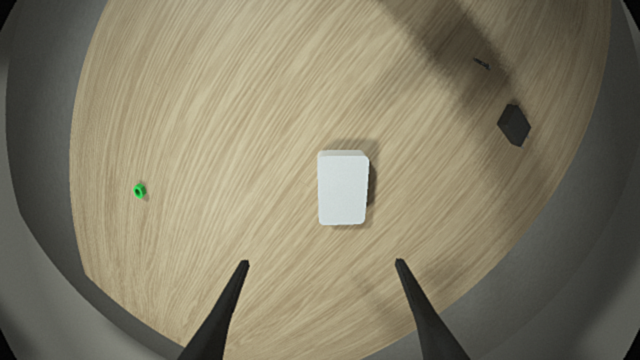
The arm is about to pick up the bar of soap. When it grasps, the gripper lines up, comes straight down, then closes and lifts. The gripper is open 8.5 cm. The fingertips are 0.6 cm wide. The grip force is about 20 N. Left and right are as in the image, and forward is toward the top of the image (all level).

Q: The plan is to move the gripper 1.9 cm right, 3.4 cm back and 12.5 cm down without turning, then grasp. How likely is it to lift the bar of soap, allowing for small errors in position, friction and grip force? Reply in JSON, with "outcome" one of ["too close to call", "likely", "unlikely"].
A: {"outcome": "likely"}

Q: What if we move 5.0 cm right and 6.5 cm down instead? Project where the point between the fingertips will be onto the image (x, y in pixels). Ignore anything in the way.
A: (381, 207)

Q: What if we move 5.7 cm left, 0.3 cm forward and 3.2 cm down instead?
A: (240, 226)
